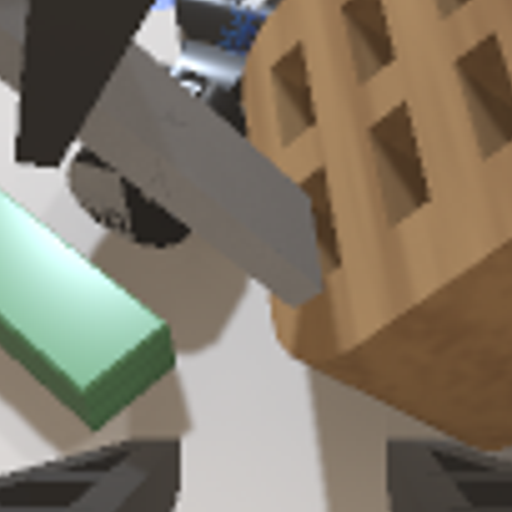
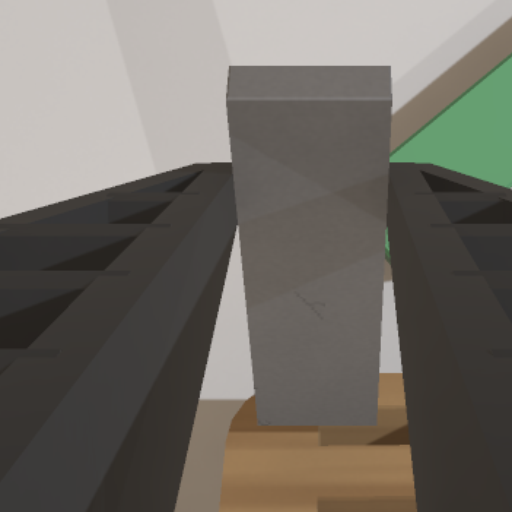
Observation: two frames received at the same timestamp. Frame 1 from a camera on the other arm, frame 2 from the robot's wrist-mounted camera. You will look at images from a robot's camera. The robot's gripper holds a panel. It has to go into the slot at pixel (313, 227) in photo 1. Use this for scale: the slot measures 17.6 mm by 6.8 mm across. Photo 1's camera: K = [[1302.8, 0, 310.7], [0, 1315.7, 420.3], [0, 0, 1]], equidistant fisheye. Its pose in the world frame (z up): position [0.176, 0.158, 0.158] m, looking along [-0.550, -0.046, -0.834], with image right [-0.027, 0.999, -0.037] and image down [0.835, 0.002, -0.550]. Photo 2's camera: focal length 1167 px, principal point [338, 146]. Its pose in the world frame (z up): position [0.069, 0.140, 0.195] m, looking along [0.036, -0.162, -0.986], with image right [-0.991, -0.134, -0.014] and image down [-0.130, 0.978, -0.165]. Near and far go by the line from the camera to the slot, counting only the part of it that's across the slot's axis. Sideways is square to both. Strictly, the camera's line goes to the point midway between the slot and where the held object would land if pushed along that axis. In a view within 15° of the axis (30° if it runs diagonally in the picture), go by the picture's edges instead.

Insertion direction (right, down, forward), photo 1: [0.70, 0.32, 0.63]
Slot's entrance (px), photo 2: [383, 424]
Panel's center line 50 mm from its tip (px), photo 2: [311, 151]
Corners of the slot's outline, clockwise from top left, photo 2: [318, 405], [446, 404], [450, 444], [317, 445]
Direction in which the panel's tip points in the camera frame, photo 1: [0.58, 0.41, 0.70]
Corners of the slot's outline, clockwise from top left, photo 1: [288, 192], [323, 163], [341, 265], [303, 293]
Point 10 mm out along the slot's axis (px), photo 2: [383, 375]
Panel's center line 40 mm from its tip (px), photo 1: [74, 61]
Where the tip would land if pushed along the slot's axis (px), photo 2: [318, 438]
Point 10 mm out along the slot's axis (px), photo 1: [257, 194]
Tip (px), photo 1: [302, 251]
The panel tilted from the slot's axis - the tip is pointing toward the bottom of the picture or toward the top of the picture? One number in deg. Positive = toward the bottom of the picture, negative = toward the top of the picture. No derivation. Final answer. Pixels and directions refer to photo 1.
8
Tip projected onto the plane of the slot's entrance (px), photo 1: [334, 270]
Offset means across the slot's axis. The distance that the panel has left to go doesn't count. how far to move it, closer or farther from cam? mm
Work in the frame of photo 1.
farther, 8 mm
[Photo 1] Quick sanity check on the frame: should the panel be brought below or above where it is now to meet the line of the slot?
Above
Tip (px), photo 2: [317, 410]
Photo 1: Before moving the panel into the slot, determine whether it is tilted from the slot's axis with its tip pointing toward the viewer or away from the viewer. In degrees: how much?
Away, 5°
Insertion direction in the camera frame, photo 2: [0.02, 0.79, 0.61]
